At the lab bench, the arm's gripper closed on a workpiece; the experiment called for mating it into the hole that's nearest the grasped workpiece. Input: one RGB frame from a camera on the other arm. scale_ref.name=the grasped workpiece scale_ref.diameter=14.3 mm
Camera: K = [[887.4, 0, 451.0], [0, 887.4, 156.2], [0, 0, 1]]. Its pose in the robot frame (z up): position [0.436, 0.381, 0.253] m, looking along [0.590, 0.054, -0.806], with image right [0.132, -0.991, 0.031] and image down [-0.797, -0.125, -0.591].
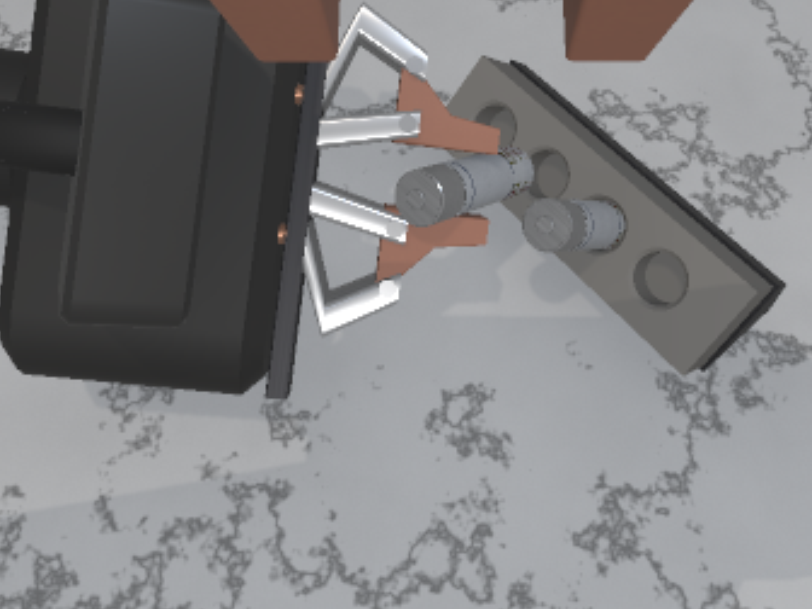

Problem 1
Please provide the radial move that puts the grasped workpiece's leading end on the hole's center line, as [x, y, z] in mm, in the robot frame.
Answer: [-0.1, -0.1, -0.1]
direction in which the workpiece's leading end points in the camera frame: [0.52, -0.12, 0.85]

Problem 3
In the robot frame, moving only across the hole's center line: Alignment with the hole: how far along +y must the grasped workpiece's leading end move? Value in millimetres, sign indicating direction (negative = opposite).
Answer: -0.1

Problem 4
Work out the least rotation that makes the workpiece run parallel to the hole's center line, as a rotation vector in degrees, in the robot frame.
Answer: [3, 10, -4]
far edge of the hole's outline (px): [520, 172]
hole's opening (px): [542, 174]
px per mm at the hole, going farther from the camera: 2.9
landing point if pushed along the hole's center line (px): [542, 174]

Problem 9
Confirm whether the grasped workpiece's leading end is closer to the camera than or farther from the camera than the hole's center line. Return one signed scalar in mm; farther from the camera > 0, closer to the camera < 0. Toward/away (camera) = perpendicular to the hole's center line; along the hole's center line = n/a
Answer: +0.1
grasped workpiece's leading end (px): [512, 170]
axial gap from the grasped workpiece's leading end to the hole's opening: 21.3 mm
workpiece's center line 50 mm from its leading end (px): [417, 198]

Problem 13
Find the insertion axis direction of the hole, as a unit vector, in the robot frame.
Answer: [0.52, -0.47, -0.71]
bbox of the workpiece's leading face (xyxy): [490, 146, 534, 195]

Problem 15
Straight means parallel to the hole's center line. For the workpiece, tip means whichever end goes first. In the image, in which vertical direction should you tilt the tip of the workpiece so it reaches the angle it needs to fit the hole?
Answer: Down
